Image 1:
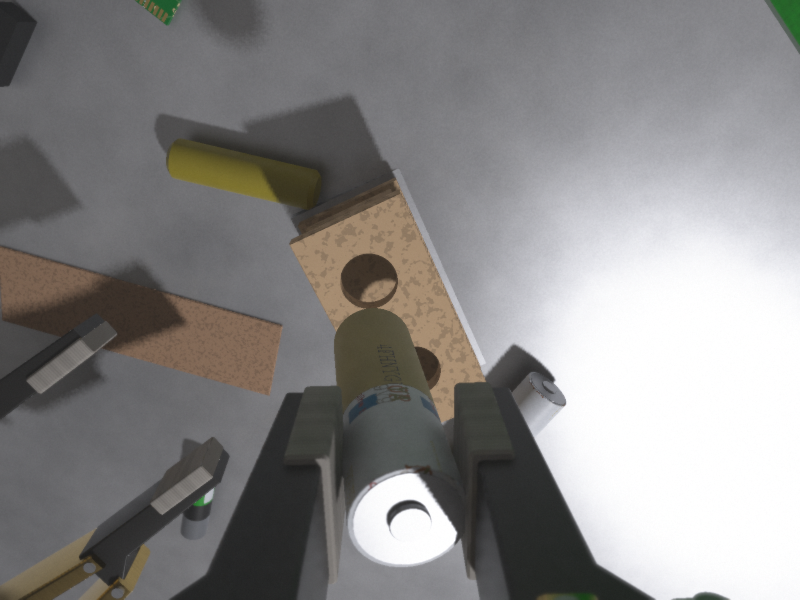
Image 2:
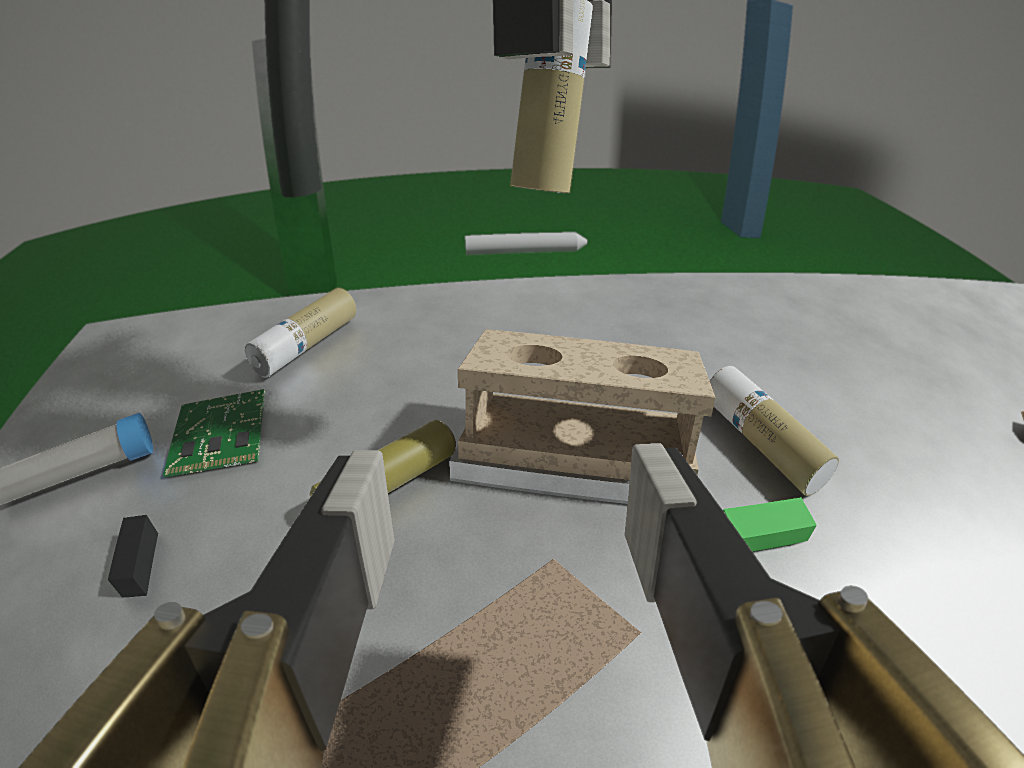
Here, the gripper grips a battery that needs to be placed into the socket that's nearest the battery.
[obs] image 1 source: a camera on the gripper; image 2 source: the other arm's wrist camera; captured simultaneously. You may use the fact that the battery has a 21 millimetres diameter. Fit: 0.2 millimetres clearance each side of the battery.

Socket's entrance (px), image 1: (369, 281)
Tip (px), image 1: (372, 343)
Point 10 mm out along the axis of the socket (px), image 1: (369, 290)
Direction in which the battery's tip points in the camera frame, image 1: [-0.14, -0.38, 0.92]
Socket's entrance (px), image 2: (534, 354)
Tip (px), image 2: (539, 189)
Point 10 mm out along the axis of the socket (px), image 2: (536, 330)
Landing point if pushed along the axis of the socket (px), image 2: (531, 353)
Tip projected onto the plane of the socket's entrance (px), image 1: (370, 276)
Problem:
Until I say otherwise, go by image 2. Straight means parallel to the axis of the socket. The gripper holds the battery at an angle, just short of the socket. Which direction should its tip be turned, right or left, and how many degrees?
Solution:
Right, 4 degrees
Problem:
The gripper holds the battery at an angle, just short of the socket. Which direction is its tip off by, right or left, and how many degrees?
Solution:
Left, 4 degrees
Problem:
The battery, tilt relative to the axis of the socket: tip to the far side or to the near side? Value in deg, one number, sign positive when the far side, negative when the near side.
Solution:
-3
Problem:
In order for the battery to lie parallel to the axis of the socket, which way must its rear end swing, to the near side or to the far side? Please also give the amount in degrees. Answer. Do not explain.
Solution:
3 degrees to the near side
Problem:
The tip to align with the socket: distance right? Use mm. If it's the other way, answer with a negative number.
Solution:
1
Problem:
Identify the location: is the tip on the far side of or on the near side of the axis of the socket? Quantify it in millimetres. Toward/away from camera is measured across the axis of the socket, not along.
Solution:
2 mm to the far side
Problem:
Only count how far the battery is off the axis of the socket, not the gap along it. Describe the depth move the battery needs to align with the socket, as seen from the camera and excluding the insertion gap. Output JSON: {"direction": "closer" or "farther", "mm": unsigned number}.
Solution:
{"direction": "closer", "mm": 2}
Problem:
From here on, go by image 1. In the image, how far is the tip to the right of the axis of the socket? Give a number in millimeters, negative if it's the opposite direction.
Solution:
1
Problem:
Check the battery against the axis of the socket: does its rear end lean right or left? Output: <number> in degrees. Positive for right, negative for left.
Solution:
5
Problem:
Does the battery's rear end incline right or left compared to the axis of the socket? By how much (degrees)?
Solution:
5 degrees right
